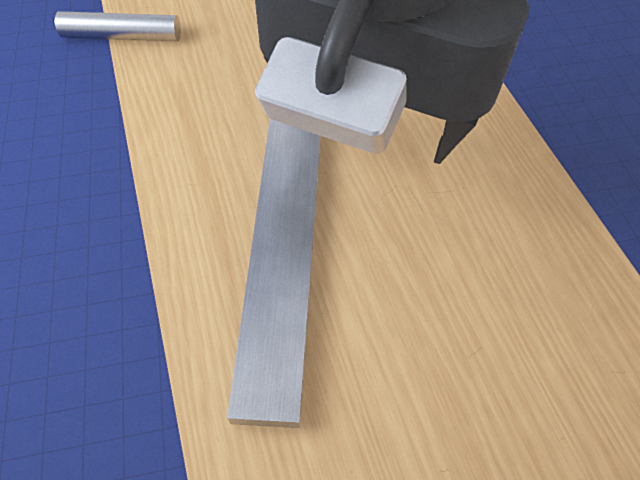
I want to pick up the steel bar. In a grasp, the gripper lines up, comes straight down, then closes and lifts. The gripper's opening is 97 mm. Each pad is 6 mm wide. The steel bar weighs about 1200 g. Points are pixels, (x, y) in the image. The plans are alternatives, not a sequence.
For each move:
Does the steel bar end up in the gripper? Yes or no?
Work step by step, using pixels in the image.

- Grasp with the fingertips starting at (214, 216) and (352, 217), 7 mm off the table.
Way in: clear.
The fingers overlap it by 7 mm from their tips.
Width at the pads: 40 mm
Once gripped, the pads press on it head-on.
Weight: about 1200 g
Center of mass: (285, 220), 3 mm horizontally from the middle of where it's gripped
The pads can hold that.
Answer: Yes

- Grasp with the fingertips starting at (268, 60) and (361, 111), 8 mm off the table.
Way in: clear.
The fingers overlap it by 5 mm from their tips.
They meet a corner or a slope.
That's too steep for friction to hold.
Answer: No

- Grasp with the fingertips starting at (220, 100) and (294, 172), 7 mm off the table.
Way in: a finger hits the steel bar at (298, 167).
Answer: No

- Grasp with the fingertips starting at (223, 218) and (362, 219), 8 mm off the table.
Way in: clear.
The fingers overlap it by 6 mm from their tips.
Width at the pads: 40 mm
Once gripped, the pads press on it head-on.
Weight: about 1200 g
Center of mass: (285, 220), 4 mm horizontally from the middle of where it's gripped
The pads can hold that.
Answer: Yes

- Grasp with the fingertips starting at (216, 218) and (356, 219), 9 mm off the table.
Way in: clear.
The fingers overlap it by 5 mm from their tips.
Width at the pads: 39 mm
Once gripped, the pads press on it head-on.
Weight: about 1200 g
Center of mass: (285, 220), 4 mm horizontally from the middle of where it's gripped
The pads can hold that.
Answer: Yes
